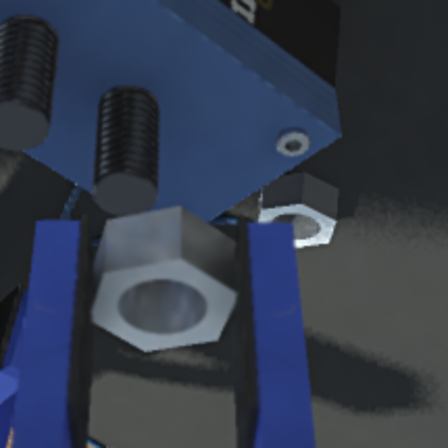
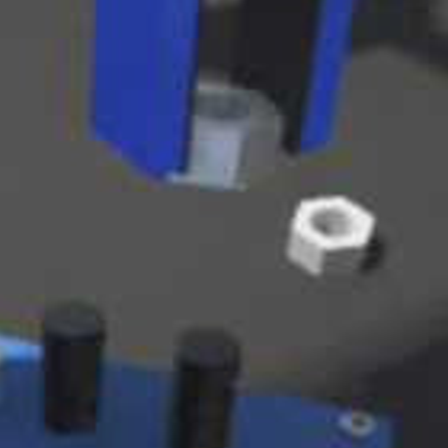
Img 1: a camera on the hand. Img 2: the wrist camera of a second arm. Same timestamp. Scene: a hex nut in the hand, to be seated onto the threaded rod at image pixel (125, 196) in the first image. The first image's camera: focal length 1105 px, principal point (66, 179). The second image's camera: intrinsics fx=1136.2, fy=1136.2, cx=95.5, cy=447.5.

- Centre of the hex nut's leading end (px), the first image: (162, 253)
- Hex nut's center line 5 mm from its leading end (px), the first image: (162, 284)
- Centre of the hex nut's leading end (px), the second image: (211, 164)
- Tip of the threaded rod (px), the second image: (209, 344)
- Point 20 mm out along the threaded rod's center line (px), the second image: (227, 221)
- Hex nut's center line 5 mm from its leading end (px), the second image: (215, 130)
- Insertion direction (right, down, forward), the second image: [-0.06, 0.77, 0.64]
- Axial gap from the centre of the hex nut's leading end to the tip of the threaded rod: 21.2 mm
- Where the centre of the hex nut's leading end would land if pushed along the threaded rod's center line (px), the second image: (194, 291)
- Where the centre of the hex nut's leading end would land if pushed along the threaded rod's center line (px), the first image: (164, 132)
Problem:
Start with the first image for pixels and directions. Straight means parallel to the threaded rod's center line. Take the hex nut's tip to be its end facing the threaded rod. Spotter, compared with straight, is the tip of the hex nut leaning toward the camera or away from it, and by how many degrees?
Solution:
Away from the camera, 2°
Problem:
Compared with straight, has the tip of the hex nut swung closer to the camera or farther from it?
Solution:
farther
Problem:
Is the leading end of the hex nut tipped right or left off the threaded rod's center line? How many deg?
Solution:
0°
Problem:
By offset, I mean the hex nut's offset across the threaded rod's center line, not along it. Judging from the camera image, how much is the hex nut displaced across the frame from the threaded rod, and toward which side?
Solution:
5.3 mm toward the right
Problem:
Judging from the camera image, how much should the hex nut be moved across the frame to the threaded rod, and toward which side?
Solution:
5.3 mm toward the left
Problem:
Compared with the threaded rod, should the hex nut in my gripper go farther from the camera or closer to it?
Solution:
It should go farther from the camera.
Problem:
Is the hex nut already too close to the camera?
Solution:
Yes
